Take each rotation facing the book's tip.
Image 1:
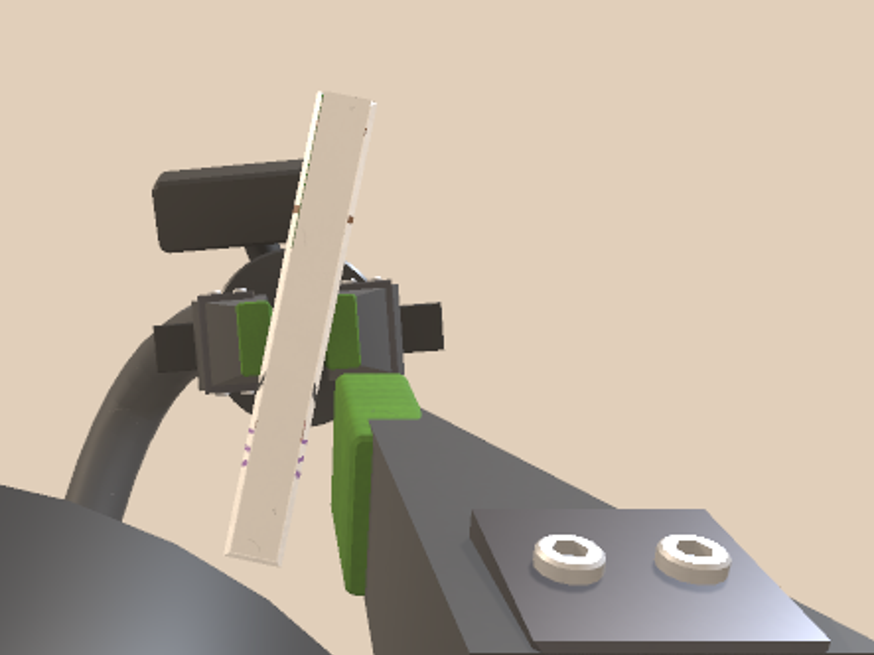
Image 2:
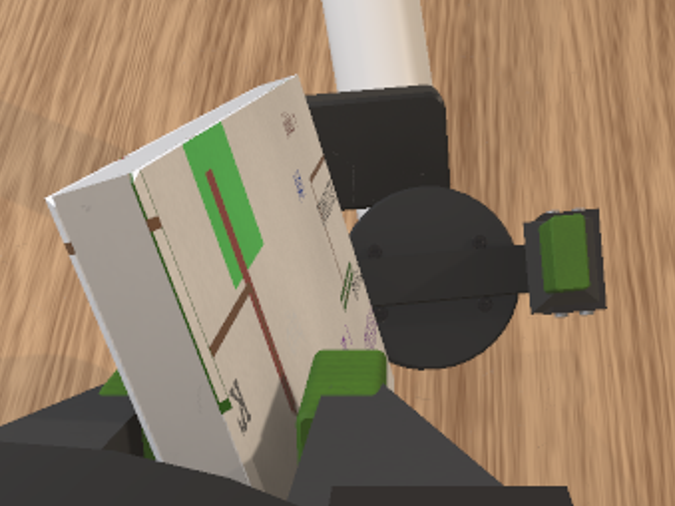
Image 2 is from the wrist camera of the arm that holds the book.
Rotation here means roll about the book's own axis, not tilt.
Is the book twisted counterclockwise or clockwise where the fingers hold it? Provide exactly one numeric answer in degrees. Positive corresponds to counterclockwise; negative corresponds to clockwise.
-16

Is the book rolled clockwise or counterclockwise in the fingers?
clockwise
